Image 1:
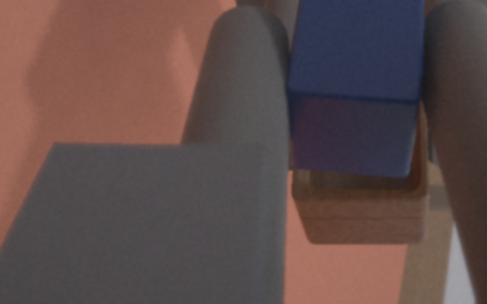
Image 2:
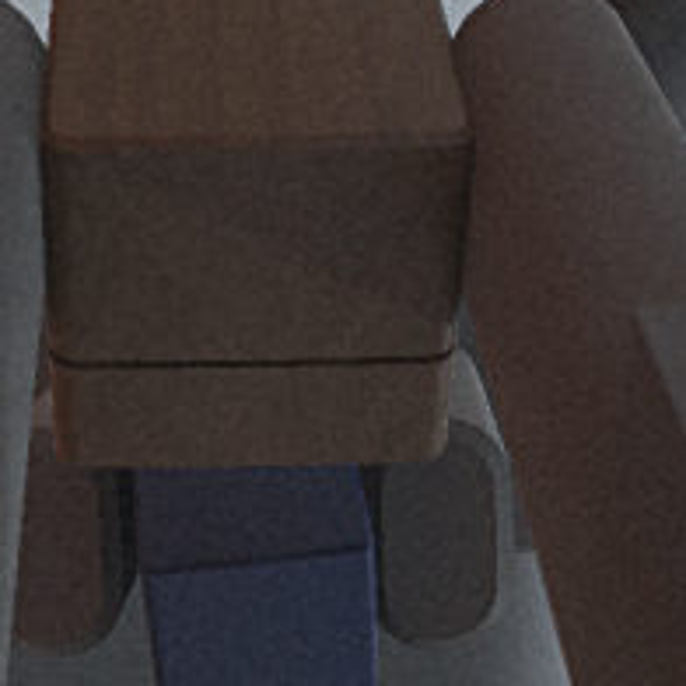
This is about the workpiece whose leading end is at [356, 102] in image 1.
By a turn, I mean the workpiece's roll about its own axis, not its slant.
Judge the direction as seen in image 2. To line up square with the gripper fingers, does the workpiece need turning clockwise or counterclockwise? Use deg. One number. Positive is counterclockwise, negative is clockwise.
-8
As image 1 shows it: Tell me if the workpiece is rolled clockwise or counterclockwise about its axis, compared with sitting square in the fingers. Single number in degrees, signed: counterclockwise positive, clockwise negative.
-8
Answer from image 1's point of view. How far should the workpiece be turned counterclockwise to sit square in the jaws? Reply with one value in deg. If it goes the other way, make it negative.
8
